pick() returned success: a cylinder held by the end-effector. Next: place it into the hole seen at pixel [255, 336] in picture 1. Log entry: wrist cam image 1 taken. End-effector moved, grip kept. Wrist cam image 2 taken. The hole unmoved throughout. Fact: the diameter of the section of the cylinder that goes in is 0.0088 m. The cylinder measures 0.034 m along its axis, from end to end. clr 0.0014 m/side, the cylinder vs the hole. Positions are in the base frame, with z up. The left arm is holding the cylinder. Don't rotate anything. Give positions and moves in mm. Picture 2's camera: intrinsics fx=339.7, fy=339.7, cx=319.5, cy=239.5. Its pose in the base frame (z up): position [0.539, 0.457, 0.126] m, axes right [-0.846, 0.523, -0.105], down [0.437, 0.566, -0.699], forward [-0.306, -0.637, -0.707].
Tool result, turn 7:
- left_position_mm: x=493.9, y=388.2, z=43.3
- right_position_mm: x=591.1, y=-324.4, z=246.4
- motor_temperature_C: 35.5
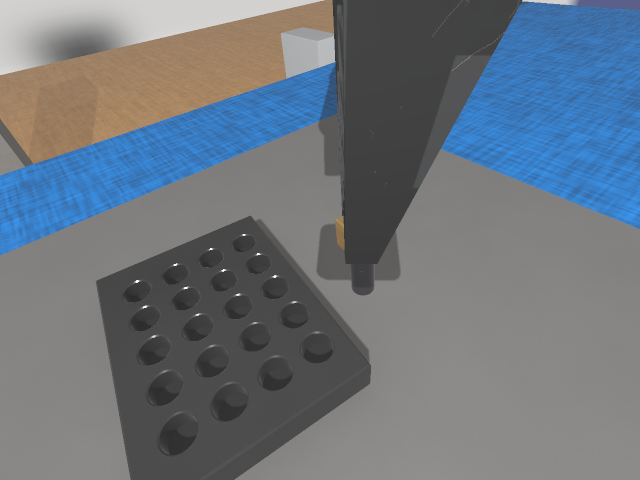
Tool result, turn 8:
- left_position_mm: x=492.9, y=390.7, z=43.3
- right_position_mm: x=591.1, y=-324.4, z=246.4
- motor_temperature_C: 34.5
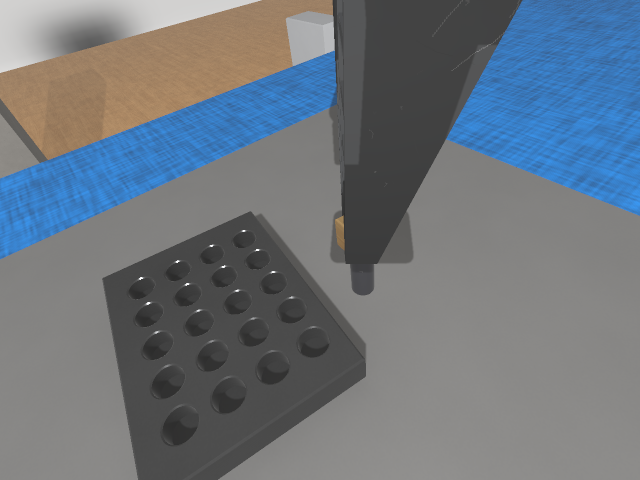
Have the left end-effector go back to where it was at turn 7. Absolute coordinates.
x=493.9, y=388.2, z=43.3
